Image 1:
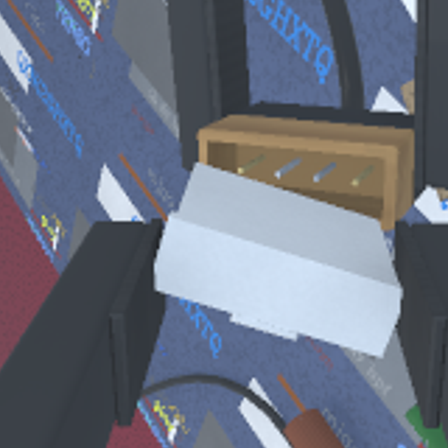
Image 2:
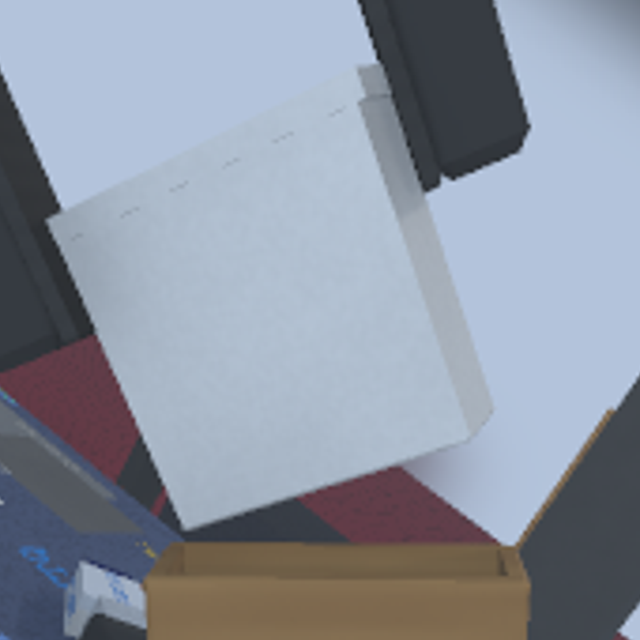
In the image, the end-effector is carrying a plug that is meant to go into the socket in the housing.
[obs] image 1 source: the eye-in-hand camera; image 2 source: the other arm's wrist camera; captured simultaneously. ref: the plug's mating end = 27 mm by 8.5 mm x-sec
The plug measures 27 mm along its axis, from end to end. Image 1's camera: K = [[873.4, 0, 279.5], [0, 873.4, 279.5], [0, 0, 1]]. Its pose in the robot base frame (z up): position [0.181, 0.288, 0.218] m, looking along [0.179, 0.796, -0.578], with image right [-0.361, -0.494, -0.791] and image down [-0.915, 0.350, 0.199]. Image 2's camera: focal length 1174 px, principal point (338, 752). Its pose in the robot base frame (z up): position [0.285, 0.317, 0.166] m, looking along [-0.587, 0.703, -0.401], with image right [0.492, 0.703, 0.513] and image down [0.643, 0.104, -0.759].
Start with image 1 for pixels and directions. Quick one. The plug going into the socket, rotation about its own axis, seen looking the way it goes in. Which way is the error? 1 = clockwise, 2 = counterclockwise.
1

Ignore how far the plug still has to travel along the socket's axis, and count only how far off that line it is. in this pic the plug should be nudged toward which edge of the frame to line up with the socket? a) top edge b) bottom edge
a

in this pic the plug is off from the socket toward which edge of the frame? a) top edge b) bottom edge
b

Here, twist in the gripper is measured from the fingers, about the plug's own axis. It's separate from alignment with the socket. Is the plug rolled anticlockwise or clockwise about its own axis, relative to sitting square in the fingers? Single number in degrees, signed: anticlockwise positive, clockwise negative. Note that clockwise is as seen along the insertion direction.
-18
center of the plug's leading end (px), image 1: (278, 218)
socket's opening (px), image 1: (292, 179)
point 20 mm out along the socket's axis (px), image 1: (237, 219)
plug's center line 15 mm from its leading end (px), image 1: (278, 254)
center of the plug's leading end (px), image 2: (336, 474)
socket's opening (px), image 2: (338, 560)
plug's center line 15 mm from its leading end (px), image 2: (268, 297)
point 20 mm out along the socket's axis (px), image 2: (338, 305)
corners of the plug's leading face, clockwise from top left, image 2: (185, 532), (224, 501), (496, 413), (471, 442)
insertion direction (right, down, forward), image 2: [0.00, 0.91, 0.41]
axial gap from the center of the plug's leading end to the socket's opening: 6 mm
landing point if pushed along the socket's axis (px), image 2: (336, 548)
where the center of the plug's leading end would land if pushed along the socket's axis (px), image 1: (294, 205)
